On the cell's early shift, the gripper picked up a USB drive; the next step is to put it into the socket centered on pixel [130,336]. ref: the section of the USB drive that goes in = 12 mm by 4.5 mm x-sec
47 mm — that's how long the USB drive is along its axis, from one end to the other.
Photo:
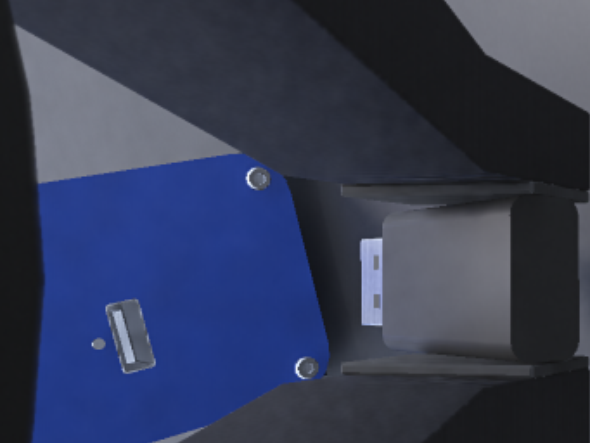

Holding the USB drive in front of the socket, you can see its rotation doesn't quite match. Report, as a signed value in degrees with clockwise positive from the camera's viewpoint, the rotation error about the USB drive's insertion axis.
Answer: +14 degrees
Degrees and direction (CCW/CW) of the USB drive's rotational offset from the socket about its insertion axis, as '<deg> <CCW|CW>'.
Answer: 14 CW
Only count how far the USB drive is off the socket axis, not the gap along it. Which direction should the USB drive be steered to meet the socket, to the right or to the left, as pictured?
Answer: It should be steered to the left.
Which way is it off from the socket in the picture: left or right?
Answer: Right
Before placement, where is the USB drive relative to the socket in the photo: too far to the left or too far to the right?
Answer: It's too far to the right.
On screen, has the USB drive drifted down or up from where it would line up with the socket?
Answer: Up
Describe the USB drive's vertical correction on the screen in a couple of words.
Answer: Move it down
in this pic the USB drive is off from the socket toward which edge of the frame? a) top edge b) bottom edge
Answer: a
